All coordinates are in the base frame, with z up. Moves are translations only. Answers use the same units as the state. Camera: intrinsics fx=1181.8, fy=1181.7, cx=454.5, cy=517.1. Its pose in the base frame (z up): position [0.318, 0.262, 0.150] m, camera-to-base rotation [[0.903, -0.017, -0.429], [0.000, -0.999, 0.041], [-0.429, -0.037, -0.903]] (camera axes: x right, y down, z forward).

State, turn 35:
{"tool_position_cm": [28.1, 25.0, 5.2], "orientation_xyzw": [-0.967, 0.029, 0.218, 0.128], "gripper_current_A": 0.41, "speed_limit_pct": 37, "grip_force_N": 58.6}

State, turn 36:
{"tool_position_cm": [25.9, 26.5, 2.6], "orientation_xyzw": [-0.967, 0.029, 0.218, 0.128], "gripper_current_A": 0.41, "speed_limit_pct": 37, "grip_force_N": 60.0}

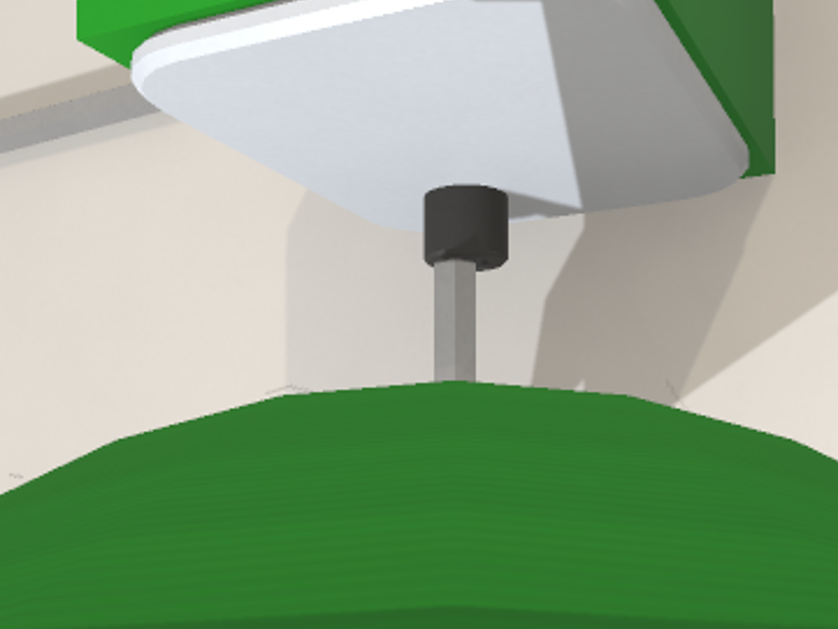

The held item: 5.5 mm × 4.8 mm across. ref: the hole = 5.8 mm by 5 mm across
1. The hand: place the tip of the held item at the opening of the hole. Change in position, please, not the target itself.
[0.0, 0.1, -0.4]
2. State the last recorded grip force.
60.0 N
